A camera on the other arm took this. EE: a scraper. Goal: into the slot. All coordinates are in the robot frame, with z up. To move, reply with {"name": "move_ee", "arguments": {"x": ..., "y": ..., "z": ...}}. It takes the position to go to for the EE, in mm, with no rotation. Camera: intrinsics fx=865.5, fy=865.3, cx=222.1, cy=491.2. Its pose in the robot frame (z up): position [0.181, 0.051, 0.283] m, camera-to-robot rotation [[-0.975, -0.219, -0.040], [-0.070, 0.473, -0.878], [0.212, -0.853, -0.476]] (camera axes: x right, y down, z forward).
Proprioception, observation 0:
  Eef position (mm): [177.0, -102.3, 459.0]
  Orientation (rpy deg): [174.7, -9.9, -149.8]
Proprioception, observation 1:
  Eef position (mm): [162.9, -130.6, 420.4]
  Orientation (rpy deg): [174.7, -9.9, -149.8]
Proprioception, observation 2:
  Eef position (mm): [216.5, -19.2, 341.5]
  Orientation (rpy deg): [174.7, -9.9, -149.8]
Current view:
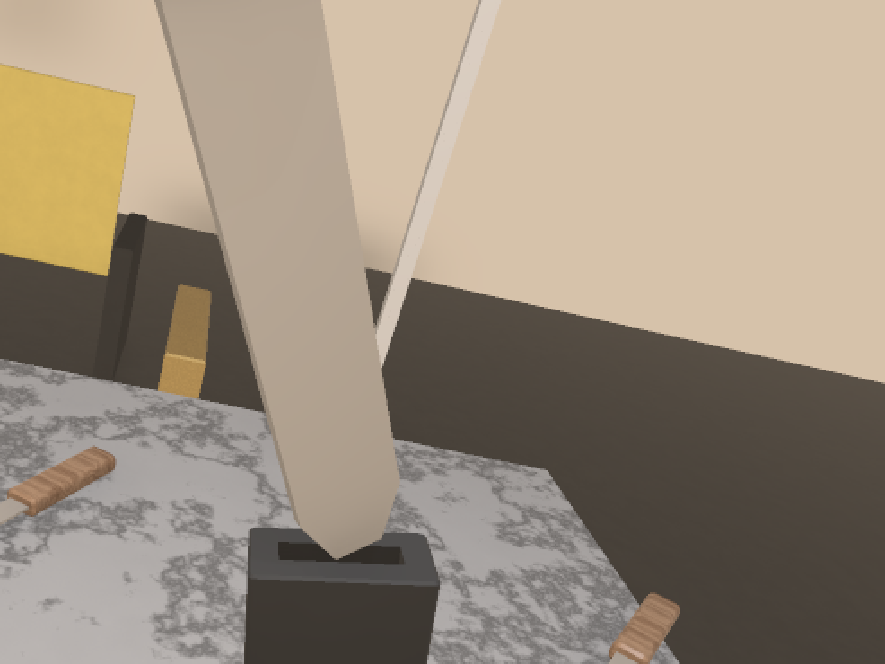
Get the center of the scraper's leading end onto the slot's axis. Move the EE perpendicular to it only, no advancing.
{"name": "move_ee", "arguments": {"x": 218.5, "y": -19.4, "z": 341.1}}
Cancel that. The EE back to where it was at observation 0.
{"name": "move_ee", "arguments": {"x": 177.0, "y": -102.3, "z": 459.0}}
